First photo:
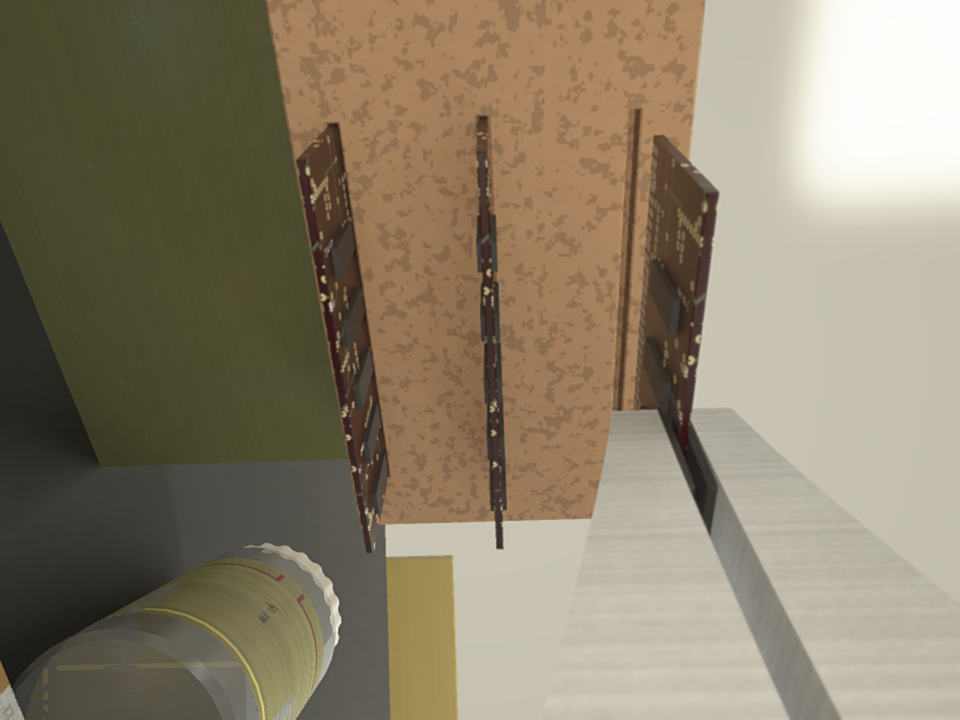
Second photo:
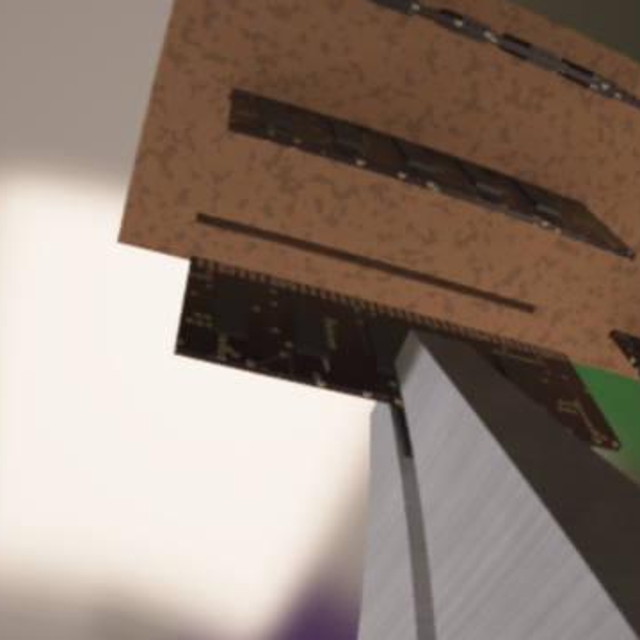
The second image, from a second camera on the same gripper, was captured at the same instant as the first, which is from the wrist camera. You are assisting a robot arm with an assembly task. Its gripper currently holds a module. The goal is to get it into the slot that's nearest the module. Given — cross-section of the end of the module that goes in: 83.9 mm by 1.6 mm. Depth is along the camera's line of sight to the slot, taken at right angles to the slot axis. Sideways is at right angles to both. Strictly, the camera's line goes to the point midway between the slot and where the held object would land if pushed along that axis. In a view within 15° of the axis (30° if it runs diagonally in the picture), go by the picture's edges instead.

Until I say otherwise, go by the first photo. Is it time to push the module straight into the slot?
Yes. It's lined up and straight, so slide it straight in.
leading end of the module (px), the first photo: (640, 362)
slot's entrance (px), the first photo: (622, 316)
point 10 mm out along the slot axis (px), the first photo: (631, 338)
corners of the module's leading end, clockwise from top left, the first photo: (652, 147), (662, 146), (632, 520), (624, 520)
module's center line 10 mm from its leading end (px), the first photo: (651, 391)
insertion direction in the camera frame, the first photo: [0.01, -0.50, 0.86]
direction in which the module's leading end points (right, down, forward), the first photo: [0.01, -0.50, 0.86]
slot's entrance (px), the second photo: (379, 265)
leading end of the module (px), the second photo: (395, 310)
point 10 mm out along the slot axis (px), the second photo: (387, 287)
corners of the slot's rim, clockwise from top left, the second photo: (203, 214), (532, 305), (528, 313), (201, 223)
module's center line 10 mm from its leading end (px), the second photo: (405, 338)
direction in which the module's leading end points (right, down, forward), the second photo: [0.01, -0.51, 0.86]
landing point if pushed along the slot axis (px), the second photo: (379, 266)
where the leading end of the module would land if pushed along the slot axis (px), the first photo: (623, 315)
